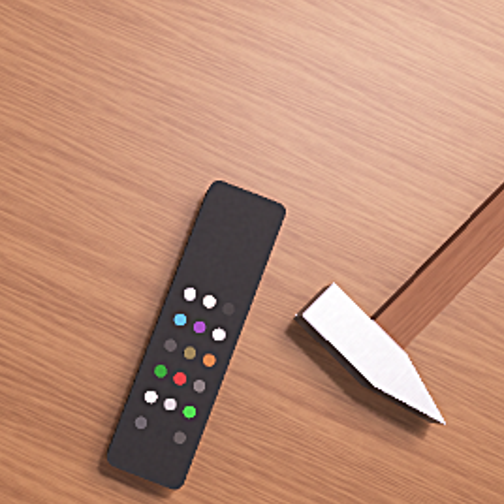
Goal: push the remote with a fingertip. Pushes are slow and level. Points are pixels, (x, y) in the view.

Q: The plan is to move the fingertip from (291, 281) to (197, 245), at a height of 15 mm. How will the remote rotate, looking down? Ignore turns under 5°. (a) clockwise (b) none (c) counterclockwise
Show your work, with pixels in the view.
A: In the view, it goes mostly left.
The center of mass is at (195, 334).
The push's line passes above the center of mass.
Pushing left, above the center of mass, turns it counterclockwise.
Answer: c
